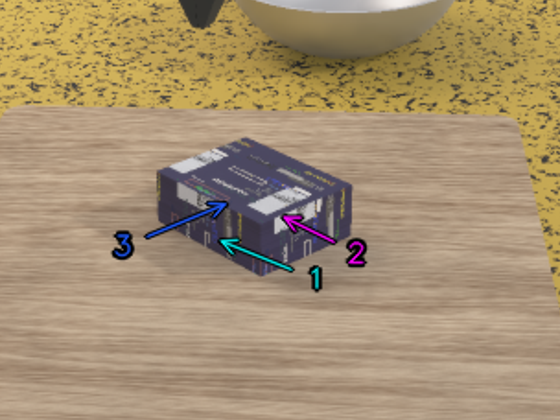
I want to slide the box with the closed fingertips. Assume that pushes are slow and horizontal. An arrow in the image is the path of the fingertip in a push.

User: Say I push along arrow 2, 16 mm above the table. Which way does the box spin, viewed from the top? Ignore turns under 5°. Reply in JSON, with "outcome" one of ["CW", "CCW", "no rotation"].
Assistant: {"outcome": "no rotation"}
